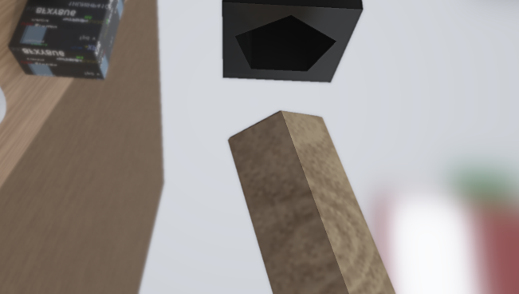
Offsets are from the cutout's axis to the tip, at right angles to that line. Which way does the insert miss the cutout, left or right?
left
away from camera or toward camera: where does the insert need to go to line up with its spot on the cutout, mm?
toward camera, 8.2 mm
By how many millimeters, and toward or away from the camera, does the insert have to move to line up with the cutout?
8.2 mm toward the camera.
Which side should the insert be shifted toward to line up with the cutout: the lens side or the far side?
the lens side
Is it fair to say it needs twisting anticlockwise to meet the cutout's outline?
Yes
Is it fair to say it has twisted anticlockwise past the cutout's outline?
No
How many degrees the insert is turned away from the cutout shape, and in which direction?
2° clockwise
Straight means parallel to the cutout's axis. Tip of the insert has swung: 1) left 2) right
1
